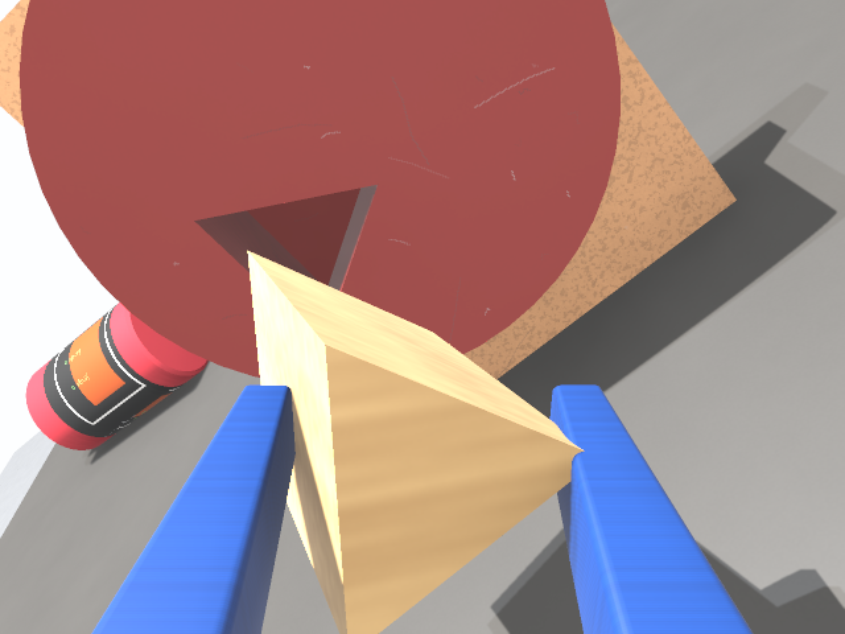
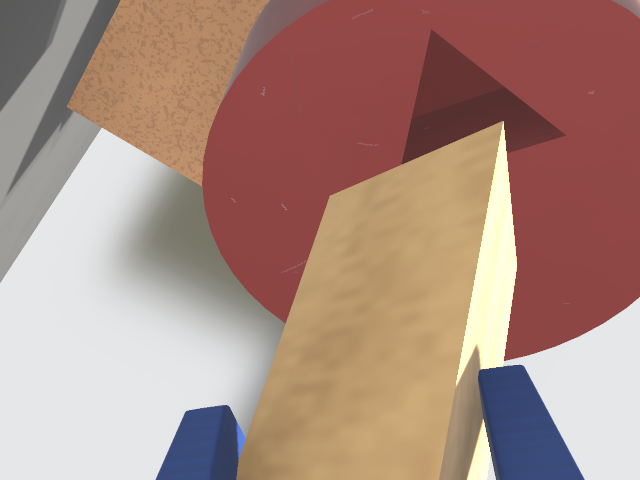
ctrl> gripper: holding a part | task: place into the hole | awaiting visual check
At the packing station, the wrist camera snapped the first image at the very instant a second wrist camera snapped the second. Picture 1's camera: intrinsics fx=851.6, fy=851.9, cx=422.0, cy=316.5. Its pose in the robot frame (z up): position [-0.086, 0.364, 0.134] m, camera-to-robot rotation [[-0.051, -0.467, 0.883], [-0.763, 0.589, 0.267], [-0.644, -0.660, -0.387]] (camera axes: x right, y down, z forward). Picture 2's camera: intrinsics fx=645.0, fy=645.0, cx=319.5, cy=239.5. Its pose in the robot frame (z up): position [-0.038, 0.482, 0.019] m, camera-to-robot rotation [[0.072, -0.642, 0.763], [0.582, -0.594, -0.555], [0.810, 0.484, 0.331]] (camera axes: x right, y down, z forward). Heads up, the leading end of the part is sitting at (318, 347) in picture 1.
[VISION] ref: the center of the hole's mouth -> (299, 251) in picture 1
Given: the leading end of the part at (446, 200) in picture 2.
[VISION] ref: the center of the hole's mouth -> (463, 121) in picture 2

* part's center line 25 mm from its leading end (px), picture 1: (348, 384)
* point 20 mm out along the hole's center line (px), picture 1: (294, 286)
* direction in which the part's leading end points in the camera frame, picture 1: [-0.32, -0.23, 0.92]
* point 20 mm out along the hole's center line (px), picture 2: (470, 169)
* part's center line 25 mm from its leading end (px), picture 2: (421, 310)
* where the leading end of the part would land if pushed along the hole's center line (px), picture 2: (437, 104)
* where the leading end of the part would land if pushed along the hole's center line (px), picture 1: (324, 273)

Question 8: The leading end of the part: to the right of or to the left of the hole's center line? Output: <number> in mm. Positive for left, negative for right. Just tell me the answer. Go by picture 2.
+5.7

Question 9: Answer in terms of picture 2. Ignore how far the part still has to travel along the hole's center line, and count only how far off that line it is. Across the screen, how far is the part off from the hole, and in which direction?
5.7 mm to the left

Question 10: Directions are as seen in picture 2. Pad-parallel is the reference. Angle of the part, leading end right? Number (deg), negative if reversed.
+19

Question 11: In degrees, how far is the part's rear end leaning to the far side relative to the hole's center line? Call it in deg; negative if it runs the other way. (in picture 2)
+13

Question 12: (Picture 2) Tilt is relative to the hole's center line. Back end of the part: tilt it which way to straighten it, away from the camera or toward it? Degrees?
Toward the camera, 13°

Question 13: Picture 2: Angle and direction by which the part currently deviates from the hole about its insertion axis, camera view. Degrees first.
40° clockwise

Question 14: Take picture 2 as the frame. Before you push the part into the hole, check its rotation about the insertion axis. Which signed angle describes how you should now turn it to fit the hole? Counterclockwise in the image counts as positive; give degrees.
+40°

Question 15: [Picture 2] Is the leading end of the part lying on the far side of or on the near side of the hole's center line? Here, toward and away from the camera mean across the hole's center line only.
near side

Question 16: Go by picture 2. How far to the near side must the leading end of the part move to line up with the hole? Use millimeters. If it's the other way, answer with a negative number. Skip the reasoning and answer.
-5.8
